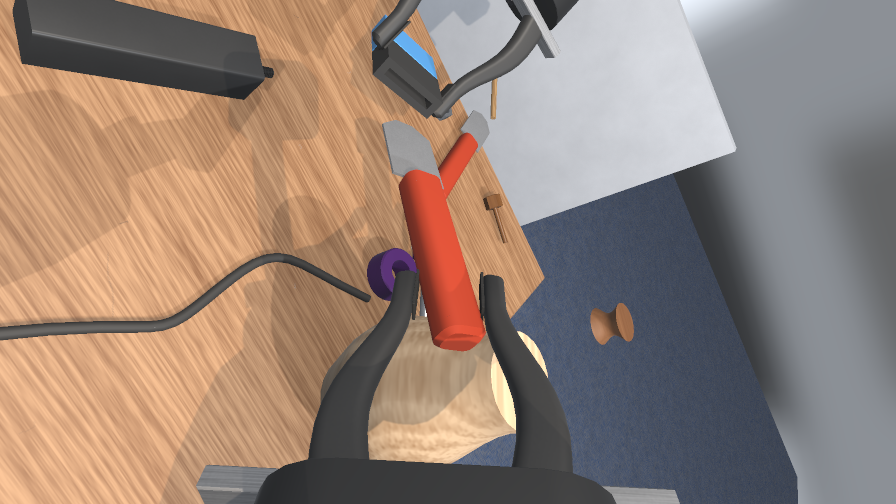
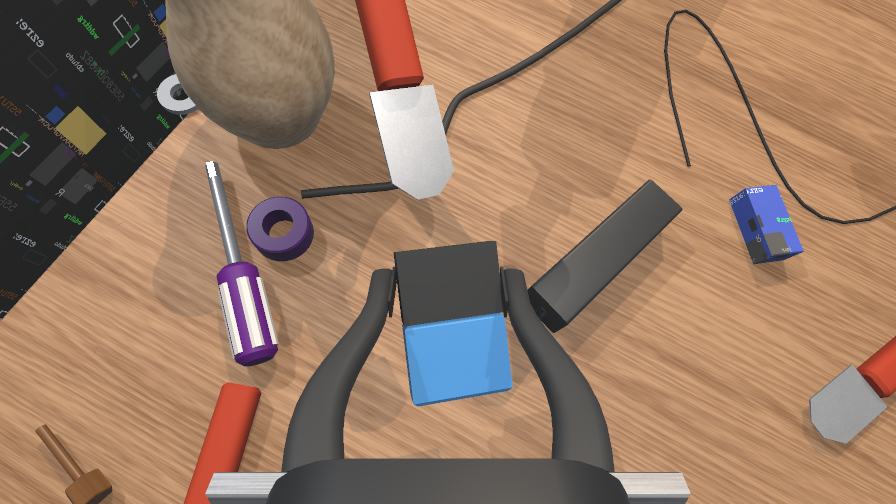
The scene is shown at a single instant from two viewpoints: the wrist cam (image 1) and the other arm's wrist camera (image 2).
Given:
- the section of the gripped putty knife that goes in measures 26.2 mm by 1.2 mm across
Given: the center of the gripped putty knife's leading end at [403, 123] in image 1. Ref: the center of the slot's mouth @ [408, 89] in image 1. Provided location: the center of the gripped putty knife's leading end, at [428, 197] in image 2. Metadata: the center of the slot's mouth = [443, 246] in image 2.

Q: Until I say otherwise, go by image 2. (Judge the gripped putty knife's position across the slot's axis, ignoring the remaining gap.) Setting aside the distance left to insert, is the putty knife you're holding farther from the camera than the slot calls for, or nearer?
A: Farther
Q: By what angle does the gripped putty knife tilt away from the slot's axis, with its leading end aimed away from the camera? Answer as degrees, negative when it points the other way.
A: 1
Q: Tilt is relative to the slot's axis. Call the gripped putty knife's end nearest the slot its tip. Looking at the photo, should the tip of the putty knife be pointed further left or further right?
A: It should be pointed further left.
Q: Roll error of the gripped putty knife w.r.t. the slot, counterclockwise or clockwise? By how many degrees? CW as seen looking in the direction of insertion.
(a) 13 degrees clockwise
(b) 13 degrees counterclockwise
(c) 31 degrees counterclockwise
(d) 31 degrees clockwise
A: b
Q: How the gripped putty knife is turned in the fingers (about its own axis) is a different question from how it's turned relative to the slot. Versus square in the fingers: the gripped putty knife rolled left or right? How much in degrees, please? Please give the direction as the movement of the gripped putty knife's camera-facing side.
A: Left, 32 degrees
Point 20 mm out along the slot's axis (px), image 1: [411, 109]
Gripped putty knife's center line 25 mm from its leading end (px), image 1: [412, 155]
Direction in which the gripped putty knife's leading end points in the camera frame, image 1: [-0.21, -0.76, 0.61]
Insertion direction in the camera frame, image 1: [-0.12, -0.71, 0.69]
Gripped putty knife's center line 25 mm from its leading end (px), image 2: [413, 134]
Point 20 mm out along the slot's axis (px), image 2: [437, 193]
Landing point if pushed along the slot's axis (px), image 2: [434, 247]
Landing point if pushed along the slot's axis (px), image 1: [401, 103]
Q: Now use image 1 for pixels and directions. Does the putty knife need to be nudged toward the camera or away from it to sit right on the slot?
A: Toward it
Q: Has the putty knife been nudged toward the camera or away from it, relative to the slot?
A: Away from it
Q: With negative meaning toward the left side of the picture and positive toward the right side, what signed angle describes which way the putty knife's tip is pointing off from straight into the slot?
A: -5°
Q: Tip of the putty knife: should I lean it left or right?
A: Right.
